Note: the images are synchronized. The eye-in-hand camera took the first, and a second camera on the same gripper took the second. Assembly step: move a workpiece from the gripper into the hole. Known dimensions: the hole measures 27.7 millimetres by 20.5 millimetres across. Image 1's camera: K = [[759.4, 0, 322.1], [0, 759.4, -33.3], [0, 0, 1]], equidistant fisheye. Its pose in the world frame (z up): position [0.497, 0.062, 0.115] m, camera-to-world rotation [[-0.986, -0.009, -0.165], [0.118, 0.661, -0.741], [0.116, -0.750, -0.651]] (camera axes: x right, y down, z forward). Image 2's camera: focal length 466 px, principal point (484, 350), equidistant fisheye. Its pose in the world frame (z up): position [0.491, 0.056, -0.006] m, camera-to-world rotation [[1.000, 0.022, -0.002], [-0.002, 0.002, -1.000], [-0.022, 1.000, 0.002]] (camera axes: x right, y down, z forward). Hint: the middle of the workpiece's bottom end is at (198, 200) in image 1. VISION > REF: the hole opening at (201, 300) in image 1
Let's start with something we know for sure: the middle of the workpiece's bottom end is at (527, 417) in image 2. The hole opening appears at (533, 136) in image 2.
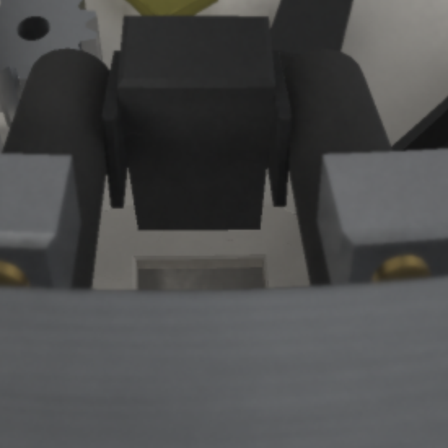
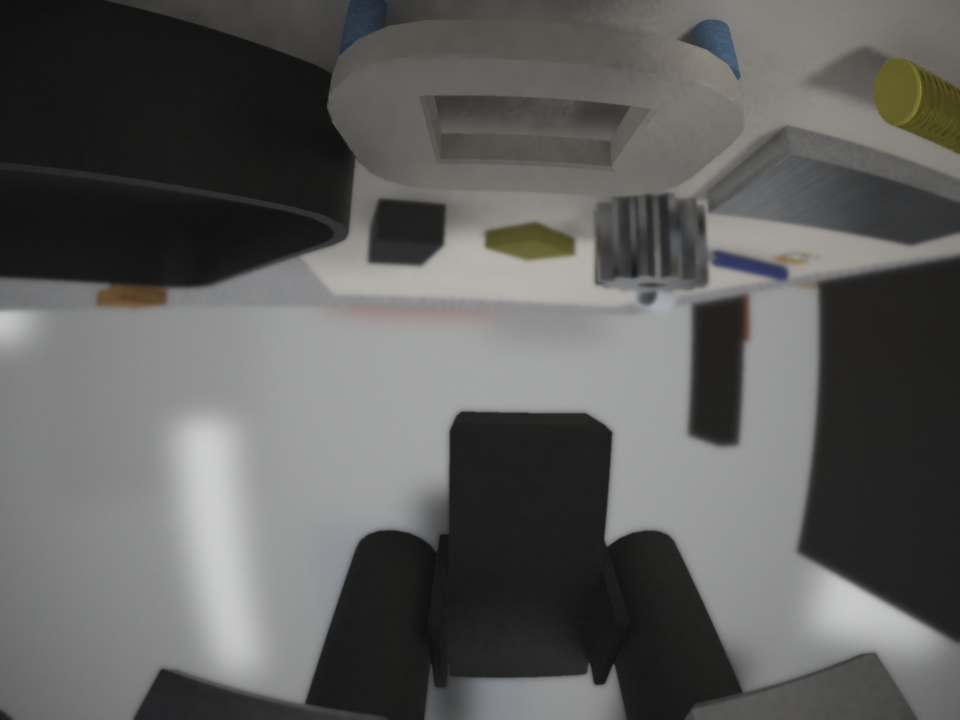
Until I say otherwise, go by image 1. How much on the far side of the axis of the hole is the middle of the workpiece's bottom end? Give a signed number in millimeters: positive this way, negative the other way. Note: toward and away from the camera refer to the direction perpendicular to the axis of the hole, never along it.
1.8

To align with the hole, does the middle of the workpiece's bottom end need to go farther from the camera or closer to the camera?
closer

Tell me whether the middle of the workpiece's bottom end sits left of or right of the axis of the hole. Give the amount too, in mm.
right, 0.1 mm

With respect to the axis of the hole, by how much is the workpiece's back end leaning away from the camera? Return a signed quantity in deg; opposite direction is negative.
-0.1
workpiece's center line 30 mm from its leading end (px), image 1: (196, 88)
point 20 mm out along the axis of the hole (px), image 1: (199, 258)
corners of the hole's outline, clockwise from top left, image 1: (135, 258), (263, 256), (271, 342), (134, 345)
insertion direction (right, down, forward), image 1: [-0.12, 0.75, 0.65]
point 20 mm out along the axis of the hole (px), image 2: (533, 275)
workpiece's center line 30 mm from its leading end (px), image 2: (518, 612)
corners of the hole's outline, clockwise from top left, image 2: (424, 98), (652, 111), (611, 169), (440, 162)
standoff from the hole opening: 38.7 mm
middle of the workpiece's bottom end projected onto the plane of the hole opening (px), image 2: (531, 141)
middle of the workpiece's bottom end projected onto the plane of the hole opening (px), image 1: (201, 292)

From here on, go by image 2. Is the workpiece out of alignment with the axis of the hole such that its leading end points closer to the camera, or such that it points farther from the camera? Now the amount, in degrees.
0.0°
